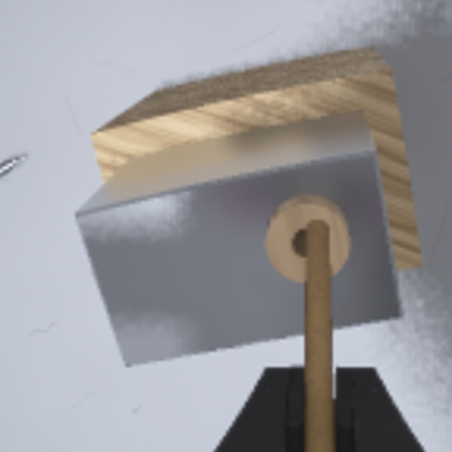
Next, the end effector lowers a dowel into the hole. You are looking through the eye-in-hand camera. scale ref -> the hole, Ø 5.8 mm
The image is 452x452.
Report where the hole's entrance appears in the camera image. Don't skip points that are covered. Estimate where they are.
(307, 244)

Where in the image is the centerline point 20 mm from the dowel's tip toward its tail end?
(318, 308)

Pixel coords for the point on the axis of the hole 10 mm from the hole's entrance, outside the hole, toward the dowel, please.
(306, 263)

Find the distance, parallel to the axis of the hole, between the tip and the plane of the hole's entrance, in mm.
5.3 mm

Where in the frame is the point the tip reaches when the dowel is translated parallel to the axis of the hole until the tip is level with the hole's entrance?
(317, 219)

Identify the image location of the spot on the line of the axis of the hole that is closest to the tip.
(307, 254)

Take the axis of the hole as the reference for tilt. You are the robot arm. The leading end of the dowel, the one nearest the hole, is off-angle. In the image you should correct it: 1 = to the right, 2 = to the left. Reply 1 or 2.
1

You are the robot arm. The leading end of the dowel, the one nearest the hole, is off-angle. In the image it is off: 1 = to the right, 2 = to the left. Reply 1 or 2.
2

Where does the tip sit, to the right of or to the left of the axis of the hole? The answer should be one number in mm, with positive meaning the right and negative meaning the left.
1.6

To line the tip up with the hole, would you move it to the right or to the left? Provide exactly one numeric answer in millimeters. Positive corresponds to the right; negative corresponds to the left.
-1.6

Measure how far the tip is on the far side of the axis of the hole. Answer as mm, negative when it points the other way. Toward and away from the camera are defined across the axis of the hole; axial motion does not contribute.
-4.9

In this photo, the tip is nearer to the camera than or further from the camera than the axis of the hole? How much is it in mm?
Nearer, 4.9 mm

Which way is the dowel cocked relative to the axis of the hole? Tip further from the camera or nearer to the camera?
Nearer

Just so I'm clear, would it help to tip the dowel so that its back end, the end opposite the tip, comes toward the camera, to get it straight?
Yes
